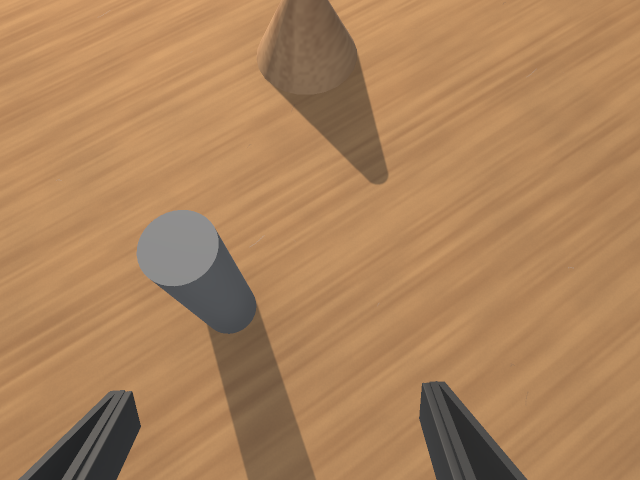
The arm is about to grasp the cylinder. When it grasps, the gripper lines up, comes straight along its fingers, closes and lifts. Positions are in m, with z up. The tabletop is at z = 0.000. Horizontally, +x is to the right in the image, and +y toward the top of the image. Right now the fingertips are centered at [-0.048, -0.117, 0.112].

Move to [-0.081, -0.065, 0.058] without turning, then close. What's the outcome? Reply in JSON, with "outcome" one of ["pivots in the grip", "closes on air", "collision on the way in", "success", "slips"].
{"outcome": "success"}

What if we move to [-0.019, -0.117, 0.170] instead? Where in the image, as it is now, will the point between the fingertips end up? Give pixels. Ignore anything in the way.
[511, 388]

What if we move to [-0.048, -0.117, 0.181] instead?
[188, 379]

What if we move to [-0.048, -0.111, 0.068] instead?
[292, 387]
